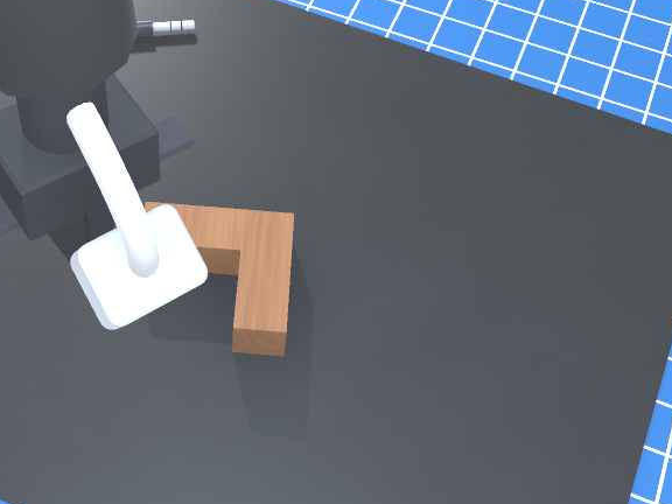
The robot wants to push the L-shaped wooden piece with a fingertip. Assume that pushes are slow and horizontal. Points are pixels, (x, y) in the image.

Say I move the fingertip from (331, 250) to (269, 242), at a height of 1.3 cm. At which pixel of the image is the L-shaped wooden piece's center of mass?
(233, 263)

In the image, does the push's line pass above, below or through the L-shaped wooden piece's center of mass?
Above it

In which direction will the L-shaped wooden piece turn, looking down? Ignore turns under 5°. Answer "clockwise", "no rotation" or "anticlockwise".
anticlockwise
